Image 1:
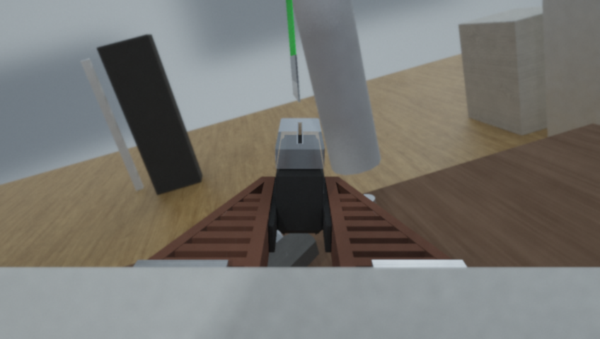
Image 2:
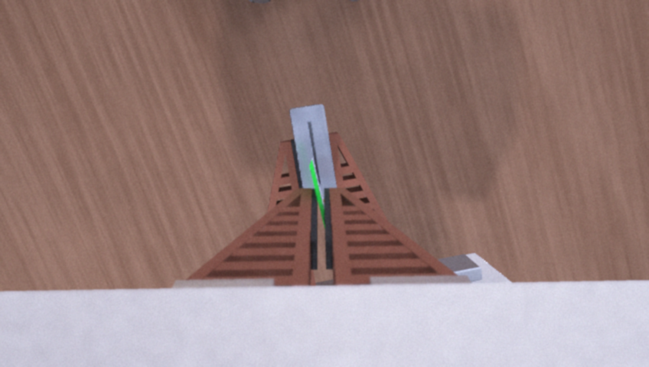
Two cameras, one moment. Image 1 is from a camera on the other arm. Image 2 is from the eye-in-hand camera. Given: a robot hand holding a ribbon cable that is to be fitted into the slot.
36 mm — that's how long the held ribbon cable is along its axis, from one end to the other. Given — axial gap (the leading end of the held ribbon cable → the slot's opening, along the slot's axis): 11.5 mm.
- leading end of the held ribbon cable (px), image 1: [296, 97]
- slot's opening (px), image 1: [299, 131]
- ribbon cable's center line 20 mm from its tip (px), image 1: [289, 11]
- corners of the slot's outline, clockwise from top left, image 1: [298, 122], [301, 122], [302, 143], [297, 143]
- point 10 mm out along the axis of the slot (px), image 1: [299, 96]
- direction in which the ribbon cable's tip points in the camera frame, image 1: [0.08, 0.96, 0.26]
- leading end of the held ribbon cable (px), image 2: [319, 190]
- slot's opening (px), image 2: [314, 153]
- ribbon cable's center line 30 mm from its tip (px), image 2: [320, 204]
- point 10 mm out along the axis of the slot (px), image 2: [316, 157]
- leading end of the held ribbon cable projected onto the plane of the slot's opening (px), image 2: [317, 184]
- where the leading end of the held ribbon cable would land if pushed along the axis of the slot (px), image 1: [296, 142]
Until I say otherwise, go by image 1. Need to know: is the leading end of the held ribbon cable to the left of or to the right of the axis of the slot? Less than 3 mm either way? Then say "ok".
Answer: ok
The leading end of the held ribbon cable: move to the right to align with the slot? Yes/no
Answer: yes
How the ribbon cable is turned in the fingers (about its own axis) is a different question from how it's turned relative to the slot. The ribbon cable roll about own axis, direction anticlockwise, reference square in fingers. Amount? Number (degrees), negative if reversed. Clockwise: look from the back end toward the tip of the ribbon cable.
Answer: +12.7
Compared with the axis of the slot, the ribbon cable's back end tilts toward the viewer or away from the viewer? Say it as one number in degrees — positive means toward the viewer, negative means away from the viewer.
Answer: -4.9
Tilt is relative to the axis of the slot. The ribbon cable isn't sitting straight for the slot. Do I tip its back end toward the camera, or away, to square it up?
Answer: Toward
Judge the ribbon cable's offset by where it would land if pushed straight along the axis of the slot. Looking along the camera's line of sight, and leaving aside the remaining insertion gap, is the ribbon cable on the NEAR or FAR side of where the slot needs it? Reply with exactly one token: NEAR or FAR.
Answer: NEAR
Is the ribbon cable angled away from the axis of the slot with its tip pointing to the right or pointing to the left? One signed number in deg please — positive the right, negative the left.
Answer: +4.4
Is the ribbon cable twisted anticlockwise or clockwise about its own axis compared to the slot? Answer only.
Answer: anticlockwise
